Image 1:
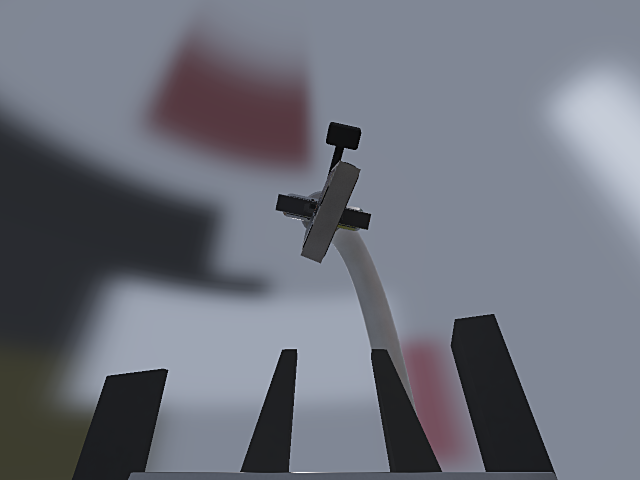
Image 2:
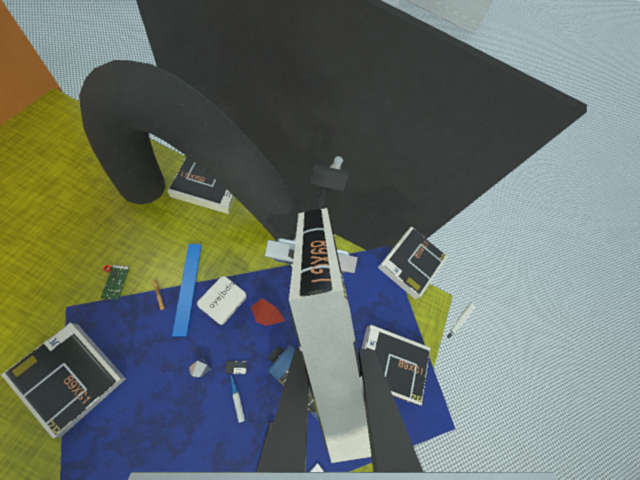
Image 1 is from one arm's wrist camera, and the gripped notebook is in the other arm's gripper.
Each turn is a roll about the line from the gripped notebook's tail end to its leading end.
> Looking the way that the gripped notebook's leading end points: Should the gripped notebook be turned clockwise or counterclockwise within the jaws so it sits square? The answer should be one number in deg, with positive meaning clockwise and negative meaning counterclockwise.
11

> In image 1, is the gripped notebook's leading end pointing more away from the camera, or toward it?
Toward

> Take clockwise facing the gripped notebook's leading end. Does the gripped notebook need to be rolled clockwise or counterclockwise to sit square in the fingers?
Counterclockwise

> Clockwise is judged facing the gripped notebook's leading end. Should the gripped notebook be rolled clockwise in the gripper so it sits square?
No
